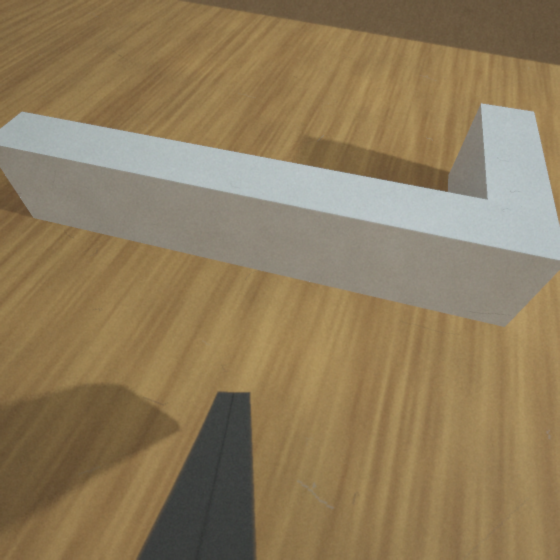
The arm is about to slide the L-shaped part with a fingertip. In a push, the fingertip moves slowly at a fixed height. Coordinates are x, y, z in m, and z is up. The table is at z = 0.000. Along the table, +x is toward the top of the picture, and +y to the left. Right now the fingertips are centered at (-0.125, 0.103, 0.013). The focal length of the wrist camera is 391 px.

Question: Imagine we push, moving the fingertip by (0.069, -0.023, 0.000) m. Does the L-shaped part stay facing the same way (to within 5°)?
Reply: Yes.

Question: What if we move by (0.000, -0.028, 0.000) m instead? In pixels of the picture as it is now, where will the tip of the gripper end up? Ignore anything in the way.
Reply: (356, 411)

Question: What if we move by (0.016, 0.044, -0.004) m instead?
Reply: (71, 353)

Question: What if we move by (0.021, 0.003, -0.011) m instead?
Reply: (232, 349)

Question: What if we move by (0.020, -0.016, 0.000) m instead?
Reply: (302, 333)
